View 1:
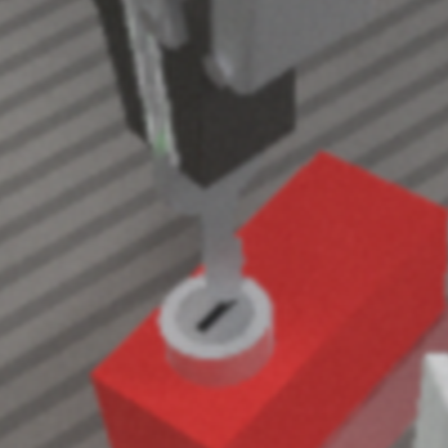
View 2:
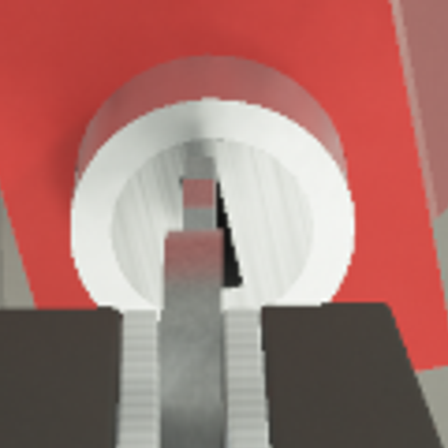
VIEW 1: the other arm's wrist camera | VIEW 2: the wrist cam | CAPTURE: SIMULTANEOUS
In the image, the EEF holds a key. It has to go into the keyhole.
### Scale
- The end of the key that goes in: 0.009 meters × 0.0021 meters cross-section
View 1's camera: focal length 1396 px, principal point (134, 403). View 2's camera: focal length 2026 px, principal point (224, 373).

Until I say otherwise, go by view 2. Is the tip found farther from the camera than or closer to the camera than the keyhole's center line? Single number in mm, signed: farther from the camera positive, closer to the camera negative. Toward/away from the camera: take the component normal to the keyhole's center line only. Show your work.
View 2: tip at (201, 181), keyhole at (212, 232)
View 1: tip at (230, 295), keyhole at (215, 314)
Let g be the gap along the axis, d the offset away from view 2's camera, and s the offset to the right in view 2
s ≈ -0.7 mm
In view 2 it looks -3.7 mm out along the axis: 0.43 g + 0.9 d + 0.01 s = -3.7
In view 1 it looks 3.0 mm out along the axis: 0.65 g - 0.4 d - 0.64 s = 3.0
Solving: g = 1.1 mm, d = -4.6 mm
So: -4.6

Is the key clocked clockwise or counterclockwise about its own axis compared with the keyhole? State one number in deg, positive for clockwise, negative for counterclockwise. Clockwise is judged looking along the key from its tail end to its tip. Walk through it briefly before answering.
Across its tip, its midline runs from (186, 181) to (215, 181)
Matched to the keyhole, that would run from (186, 184) to (215, 178)
So it's rolled about 12° clockwise
So: 12
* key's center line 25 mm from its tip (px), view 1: (217, 198)
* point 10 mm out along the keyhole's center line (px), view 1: (209, 278)
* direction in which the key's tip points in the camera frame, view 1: [0.14, 0.62, 0.78]
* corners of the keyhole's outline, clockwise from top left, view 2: (179, 177), (216, 170), (244, 285), (207, 292)
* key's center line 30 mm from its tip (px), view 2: (196, 382)
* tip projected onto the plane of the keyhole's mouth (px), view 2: (201, 175)
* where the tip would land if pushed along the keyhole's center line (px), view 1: (231, 299)
